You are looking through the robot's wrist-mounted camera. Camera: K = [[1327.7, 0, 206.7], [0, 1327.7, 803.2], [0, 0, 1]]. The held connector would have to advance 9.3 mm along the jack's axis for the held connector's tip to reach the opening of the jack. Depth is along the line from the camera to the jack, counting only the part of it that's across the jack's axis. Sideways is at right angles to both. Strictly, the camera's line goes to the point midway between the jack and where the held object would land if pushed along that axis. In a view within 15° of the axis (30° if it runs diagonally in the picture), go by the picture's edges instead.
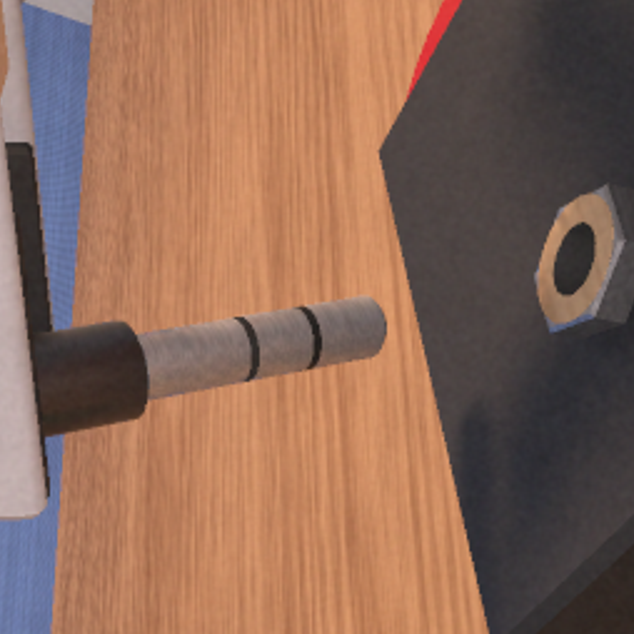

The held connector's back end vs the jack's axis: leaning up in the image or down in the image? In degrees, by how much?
15° down
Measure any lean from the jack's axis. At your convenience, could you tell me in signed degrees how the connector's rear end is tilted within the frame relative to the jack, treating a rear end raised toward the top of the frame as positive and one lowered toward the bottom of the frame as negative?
-15°
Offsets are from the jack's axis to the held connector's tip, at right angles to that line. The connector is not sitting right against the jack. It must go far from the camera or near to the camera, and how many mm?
Near to the camera, by 20.0 mm.
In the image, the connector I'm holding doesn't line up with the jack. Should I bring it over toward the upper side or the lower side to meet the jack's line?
upper
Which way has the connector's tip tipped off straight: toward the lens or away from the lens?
Away from the lens, by 12°.
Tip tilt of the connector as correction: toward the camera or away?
As correction, the tip should be tilted 12° toward the camera.
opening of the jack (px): (574,259)
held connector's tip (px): (374,325)
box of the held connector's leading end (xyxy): [362, 303, 386, 347]
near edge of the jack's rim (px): (593,262)
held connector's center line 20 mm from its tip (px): (213,354)
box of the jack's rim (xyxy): [553, 222, 596, 296]
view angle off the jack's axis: 57°
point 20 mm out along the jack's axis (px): (386,219)
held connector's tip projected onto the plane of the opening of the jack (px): (449,339)
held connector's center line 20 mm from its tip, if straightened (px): (200,294)
